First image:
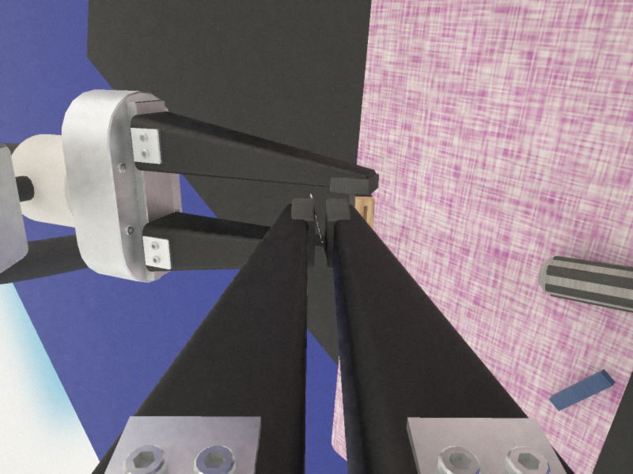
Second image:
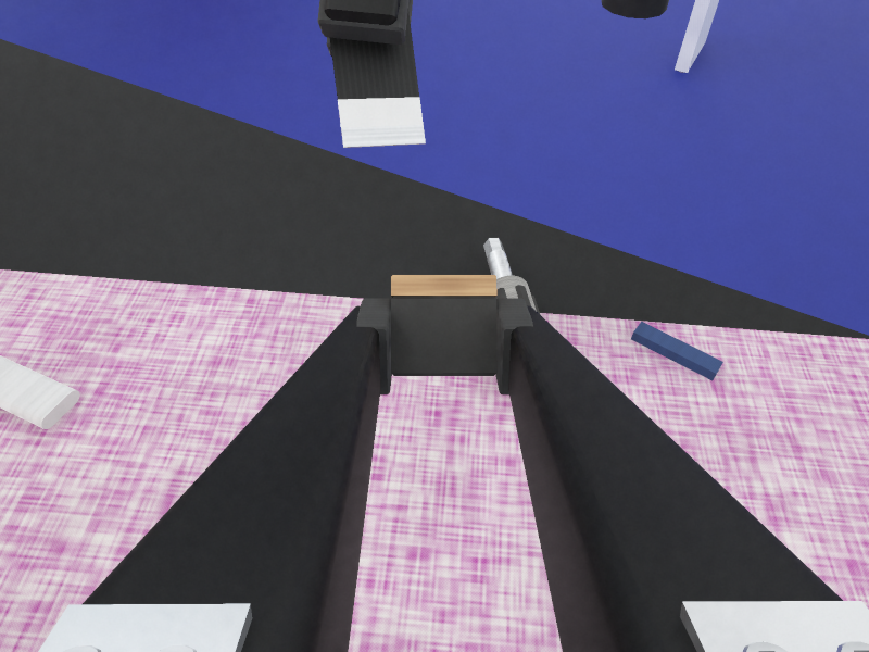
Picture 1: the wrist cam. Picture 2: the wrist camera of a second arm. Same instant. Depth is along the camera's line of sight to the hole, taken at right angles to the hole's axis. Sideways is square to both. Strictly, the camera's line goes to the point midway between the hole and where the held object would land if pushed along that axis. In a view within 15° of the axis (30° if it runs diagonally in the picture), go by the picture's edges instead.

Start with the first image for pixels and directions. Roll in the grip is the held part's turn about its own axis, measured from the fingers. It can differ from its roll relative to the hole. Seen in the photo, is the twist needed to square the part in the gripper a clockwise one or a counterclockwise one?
It's a clockwise twist.
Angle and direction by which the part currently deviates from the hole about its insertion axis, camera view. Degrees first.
14.0° counterclockwise
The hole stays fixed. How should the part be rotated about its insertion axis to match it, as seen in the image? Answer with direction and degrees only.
clockwise 14.0 degrees
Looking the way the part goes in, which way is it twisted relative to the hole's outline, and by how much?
Counterclockwise, 14.0°
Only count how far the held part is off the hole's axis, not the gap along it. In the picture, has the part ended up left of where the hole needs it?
Yes
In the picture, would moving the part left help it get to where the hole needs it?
No
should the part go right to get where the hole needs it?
yes
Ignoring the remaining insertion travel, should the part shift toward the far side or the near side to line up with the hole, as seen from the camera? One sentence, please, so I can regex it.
It should shift toward the far side.
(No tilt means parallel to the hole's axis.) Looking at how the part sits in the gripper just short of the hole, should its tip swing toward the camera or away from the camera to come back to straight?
Its tip should swing 7.2° toward the camera.
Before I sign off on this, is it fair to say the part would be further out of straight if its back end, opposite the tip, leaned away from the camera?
No
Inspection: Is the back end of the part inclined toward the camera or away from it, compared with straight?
The back end is inclined 7.2° toward the camera.
